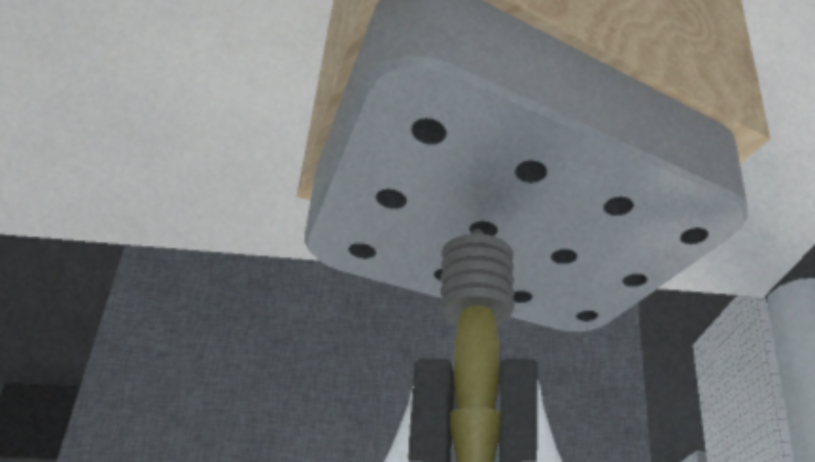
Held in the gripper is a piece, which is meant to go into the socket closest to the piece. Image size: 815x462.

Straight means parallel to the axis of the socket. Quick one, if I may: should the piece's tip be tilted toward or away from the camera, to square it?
Away
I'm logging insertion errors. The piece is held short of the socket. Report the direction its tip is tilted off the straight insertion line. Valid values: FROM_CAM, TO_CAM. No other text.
TO_CAM
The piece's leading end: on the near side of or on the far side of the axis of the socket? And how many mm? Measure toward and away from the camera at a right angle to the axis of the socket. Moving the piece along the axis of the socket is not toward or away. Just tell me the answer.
3.1 mm to the near side
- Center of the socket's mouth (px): (483, 230)
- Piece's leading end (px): (477, 232)
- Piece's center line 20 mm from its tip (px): (477, 316)
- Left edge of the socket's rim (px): (469, 229)
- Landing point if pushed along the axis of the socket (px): (478, 220)
